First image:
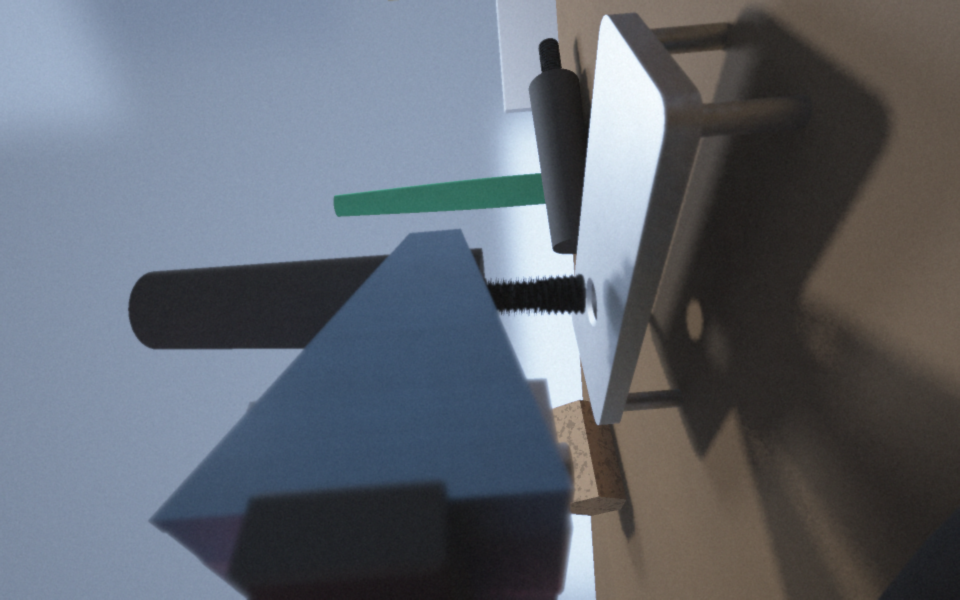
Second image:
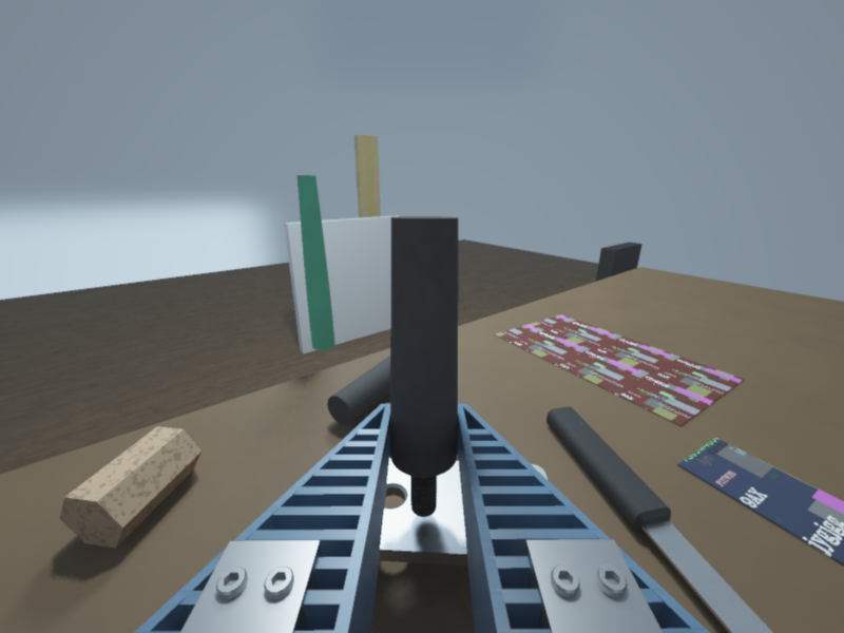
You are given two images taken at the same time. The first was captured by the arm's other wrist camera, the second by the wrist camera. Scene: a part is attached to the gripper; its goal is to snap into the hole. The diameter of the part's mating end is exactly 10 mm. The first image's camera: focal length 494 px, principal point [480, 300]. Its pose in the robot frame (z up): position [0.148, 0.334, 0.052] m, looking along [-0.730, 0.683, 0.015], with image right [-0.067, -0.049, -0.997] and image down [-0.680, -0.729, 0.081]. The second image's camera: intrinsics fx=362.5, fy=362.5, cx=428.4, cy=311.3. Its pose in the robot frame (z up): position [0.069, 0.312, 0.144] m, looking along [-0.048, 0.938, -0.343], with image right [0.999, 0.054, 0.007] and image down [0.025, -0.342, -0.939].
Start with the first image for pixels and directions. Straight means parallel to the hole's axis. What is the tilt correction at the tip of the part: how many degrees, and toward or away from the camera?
3° away from the camera
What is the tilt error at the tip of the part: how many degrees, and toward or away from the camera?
3° toward the camera
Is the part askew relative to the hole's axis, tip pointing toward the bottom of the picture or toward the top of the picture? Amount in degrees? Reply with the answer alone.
2° down
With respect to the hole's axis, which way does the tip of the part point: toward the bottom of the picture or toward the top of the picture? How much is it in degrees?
2° down
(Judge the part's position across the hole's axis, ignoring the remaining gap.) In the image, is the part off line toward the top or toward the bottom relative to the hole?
Toward the top
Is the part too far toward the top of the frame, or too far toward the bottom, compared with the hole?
Too far toward the top
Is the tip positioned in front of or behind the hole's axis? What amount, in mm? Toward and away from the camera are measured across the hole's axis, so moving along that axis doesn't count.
16 mm in front
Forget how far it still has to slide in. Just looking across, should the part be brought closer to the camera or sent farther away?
farther away
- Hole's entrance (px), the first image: [591, 302]
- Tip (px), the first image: [583, 293]
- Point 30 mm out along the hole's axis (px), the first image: [480, 311]
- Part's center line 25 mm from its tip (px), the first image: [477, 298]
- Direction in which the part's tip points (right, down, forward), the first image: [1.00, -0.04, -0.06]
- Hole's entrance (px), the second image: [391, 495]
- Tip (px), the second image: [423, 507]
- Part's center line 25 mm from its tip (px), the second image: [423, 450]
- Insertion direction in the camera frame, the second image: [-0.01, 0.94, 0.34]
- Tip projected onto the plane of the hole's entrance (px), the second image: [423, 517]
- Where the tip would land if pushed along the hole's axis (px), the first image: [605, 292]
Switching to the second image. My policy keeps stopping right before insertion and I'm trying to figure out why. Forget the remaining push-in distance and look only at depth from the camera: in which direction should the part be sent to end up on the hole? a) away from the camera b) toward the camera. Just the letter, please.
a
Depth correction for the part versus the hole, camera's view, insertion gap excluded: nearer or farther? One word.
farther
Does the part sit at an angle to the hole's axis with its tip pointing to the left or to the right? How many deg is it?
0°
